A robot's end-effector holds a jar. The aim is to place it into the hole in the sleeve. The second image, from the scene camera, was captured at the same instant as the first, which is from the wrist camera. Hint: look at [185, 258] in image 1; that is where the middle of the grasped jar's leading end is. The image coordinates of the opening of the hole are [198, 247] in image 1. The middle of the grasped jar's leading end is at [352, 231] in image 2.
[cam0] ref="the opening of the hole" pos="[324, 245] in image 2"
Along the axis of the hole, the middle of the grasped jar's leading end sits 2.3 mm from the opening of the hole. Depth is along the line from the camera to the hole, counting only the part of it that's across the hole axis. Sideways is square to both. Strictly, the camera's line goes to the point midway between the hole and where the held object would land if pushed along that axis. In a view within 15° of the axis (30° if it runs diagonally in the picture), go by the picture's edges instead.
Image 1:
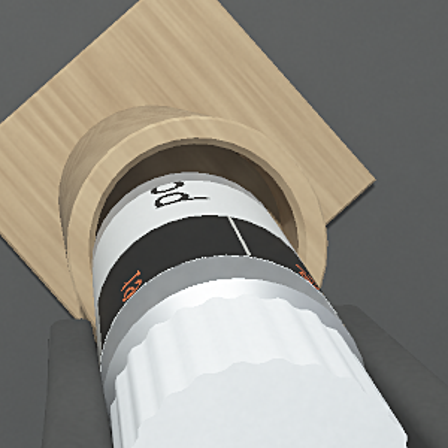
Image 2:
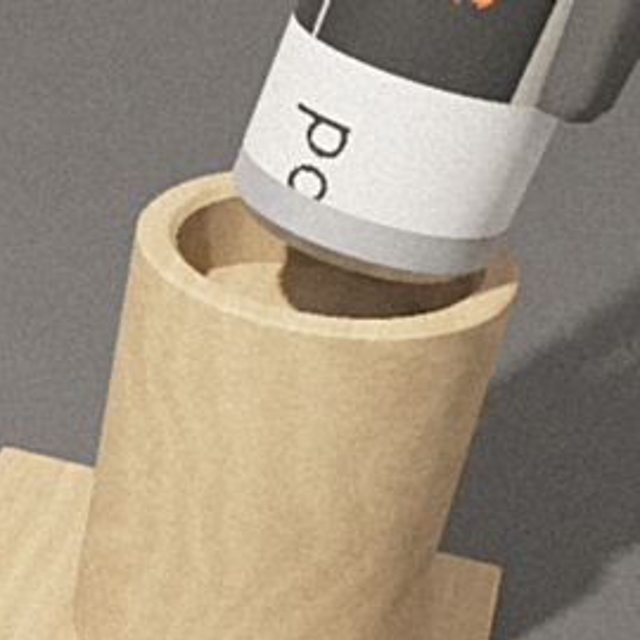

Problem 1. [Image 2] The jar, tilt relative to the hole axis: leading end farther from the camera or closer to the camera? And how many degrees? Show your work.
If it were straight, the jar would be seen about 65° from end-on
It's seen about 72° from end-on
Its rear end leans 72 - 65 = 7° farther from the camera, so its leading end points closer to the camera
Answer: 7 deg closer

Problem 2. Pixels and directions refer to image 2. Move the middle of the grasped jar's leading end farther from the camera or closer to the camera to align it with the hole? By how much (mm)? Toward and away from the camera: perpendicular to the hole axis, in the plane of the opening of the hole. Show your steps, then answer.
Image 2: leading end at [352, 231], hole at [324, 245]
Image 1: leading end at [185, 258], hole at [198, 247]
Let g be the gap along the axis, d the offset away from image 2's camera, and s the offset to the right in image 2
s ≈ 2.3 mm
In image 2 it looks 1.8 mm out along the axis: 0.91 g + 0.43 d = 1.8
In image 1 it looks -0.1 mm out along the axis: 0.26 g + 0.97 d + 0.03 s = -0.1
Solving: g = 2.4 mm, d = -0.8 mm
Answer: 0.8 mm farther

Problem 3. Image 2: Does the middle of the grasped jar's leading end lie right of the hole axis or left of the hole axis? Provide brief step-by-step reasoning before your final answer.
Leading end at [352, 231], hole at [324, 245]
Gap along the axis ≈ 2.3 mm
Pushed straight in, it lands at [347, 252]
Its miss has a component of 24.0 px right
Scale that way ≈ 10.39 px/mm
Offset = 24.0 / 10.39 = 2.3 mm
Answer: right

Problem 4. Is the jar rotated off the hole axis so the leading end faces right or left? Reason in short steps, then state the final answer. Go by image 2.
Leading end at [352, 231]
20 mm back along its center line: [435, 38]
If it were straight, that would be at [399, 38]
The difference has a component of 35.4 px right
At about 11.24 px/mm, that's 35.4 / 11.24 = 3.1 mm
Its rear end leans asin(3.1 / 20) = 9° that way, so its leading end points left
Answer: left
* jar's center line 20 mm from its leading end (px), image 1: [208, 325]
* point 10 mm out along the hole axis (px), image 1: [212, 261]
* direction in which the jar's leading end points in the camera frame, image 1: [0.01, -0.19, 0.98]
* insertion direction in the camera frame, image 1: [-0.02, 0.00, 1.00]
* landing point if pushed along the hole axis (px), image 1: [182, 255]

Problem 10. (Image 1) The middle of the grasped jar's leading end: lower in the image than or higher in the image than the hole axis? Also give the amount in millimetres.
1.1 mm lower

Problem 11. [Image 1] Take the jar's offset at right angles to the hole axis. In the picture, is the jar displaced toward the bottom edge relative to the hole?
Yes
